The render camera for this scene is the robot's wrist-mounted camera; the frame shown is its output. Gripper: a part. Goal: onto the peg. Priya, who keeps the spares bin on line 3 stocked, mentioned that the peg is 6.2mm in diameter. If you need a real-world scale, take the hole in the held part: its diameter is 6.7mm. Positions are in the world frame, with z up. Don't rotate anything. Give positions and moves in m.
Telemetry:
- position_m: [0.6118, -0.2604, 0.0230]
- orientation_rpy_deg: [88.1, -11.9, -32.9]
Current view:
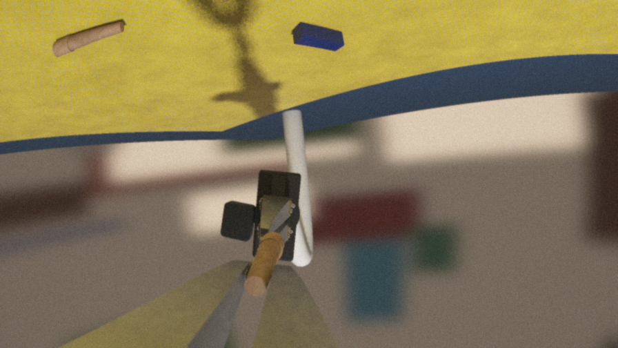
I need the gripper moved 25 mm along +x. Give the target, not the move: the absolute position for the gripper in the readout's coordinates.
[0.6368, -0.2604, 0.0230]
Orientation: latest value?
[88.1, -11.9, -32.9]
